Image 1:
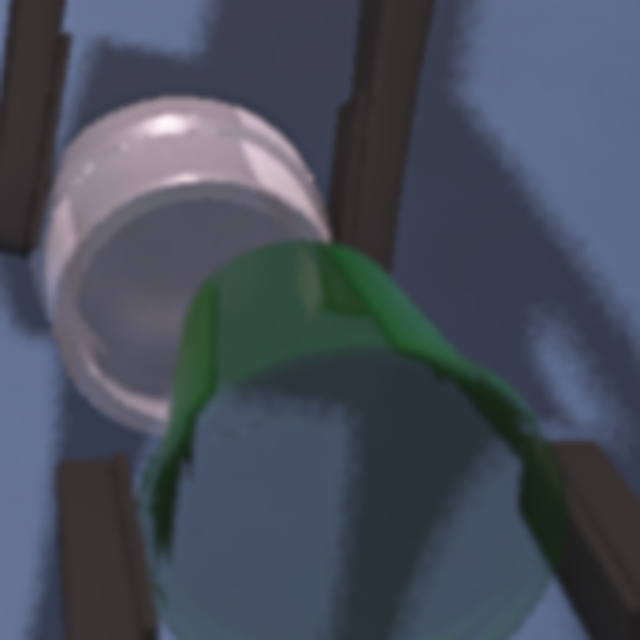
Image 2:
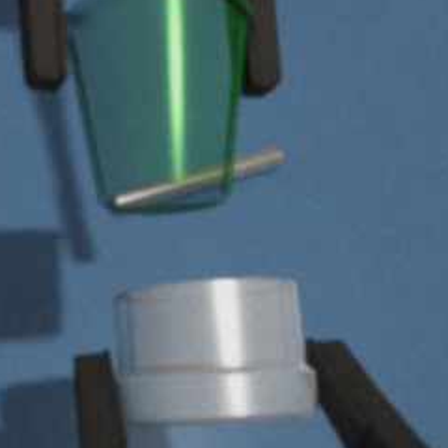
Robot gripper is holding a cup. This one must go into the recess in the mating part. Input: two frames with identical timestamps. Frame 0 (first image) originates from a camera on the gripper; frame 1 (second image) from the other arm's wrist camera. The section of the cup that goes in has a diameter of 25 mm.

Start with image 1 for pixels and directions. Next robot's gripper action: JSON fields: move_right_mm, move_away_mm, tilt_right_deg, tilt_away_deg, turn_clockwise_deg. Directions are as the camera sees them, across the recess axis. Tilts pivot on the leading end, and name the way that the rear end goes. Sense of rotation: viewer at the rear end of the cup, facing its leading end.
{"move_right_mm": -8.9, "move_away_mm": 1.5, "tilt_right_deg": 3, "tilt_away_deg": -1, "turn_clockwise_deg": 0}
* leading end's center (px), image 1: [294, 344]
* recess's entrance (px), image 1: [198, 313]
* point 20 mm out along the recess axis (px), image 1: [223, 395]
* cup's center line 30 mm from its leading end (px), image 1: [341, 500]
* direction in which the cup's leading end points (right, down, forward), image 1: [0.00, -0.38, 0.92]
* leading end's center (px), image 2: [164, 199]
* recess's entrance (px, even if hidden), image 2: [202, 290]
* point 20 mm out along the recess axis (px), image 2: [193, 189]
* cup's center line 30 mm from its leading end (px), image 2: [155, 51]
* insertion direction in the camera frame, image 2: [0.05, 0.98, -0.20]
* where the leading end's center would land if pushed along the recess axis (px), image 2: [171, 288]
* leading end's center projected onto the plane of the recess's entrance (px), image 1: [267, 277]
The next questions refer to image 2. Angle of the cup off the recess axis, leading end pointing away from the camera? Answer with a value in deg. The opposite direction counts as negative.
-2
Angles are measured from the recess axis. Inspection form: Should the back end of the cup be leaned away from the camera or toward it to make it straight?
The back end should be leaned 2° toward the camera.
